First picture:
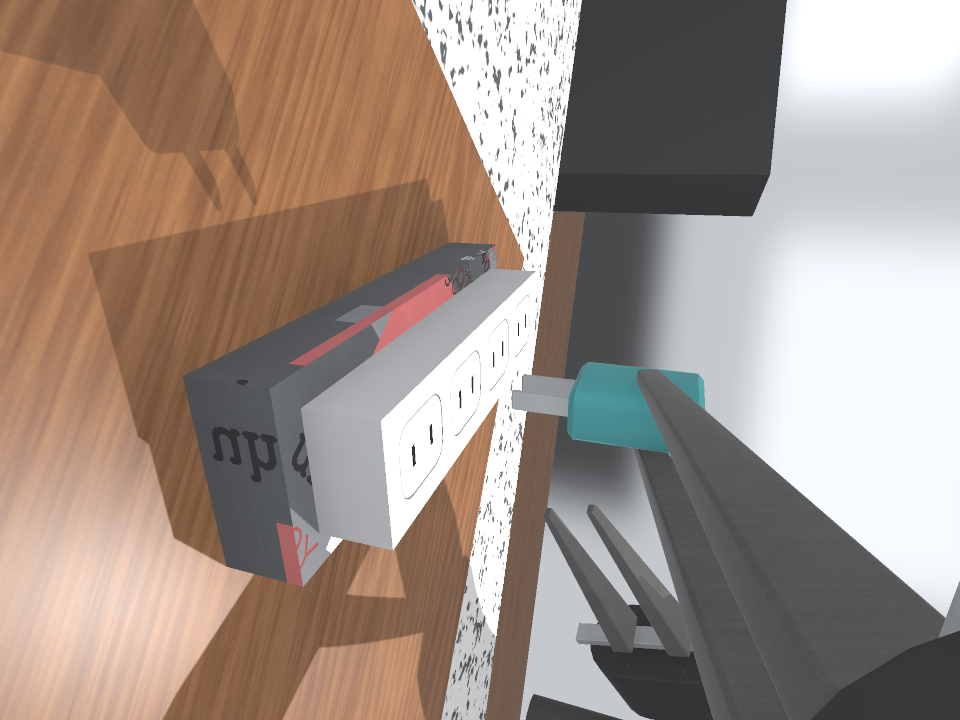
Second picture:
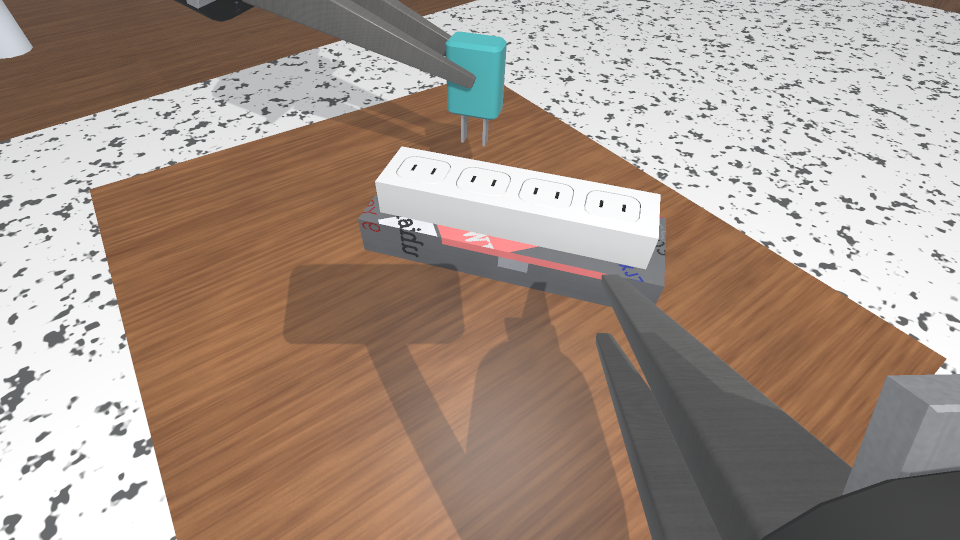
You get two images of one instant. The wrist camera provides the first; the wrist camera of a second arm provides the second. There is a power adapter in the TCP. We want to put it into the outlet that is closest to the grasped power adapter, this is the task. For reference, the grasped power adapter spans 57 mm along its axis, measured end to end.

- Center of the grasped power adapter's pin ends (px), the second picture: [474, 142]
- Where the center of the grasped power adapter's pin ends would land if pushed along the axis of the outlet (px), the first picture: [457, 383]
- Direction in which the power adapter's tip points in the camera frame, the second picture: [-0.02, 0.68, 0.73]
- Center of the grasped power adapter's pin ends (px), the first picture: [517, 391]
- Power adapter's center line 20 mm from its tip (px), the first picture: [578, 398]
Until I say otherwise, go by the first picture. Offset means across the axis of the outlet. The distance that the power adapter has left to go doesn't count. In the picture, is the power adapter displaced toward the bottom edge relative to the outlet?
No
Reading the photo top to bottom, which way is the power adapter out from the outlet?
Toward the top
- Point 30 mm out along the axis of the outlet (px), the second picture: [485, 135]
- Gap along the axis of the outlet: 21 mm
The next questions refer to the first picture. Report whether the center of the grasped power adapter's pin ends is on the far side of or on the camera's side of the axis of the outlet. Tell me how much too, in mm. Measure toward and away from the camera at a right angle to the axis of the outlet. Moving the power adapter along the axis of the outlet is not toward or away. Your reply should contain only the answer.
10 mm to the camera's side
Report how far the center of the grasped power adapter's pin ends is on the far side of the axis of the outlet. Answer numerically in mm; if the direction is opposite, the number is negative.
-10
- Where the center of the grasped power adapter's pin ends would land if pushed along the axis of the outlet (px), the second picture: [473, 172]
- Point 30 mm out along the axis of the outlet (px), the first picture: [549, 402]
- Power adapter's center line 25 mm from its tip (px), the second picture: [475, 100]
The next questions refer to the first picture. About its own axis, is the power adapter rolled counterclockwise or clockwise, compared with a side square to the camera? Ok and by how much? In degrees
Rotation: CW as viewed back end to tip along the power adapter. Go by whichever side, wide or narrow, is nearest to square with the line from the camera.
26° counterclockwise
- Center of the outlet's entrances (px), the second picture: [483, 181]
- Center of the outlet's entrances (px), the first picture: [466, 391]
